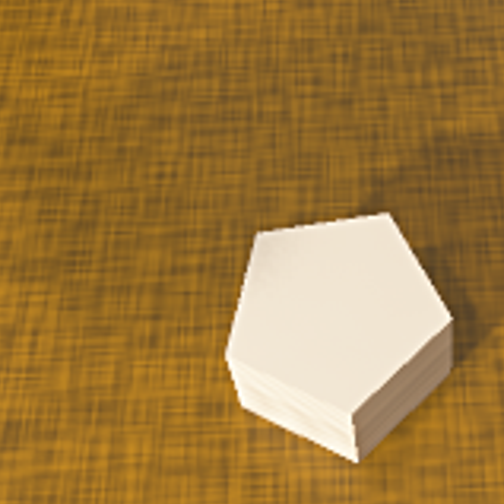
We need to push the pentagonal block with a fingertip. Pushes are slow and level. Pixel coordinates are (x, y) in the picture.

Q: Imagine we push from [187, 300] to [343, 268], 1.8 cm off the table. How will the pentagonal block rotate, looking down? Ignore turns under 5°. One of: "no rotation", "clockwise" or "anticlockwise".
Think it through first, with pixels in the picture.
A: In the picture, it goes mostly right.
The center of mass is at [338, 332]. Projected to the push's height, it's at [338, 327].
The push's line passes above the center of mass.
Pushing right, above the center of mass, turns it clockwise.
Answer: clockwise
